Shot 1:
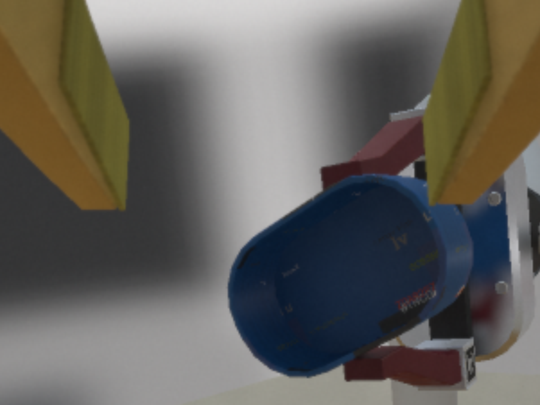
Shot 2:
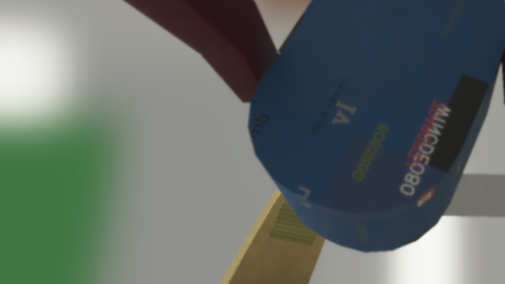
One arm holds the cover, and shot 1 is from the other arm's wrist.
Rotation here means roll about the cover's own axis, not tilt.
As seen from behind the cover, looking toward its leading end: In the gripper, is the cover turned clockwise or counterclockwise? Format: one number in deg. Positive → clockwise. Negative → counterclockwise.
23

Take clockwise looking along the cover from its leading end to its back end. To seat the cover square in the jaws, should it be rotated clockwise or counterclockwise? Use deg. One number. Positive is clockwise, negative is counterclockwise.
23

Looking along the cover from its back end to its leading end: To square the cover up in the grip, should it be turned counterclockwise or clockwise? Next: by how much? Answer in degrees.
23° counterclockwise

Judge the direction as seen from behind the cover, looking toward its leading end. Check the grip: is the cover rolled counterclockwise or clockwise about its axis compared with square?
clockwise
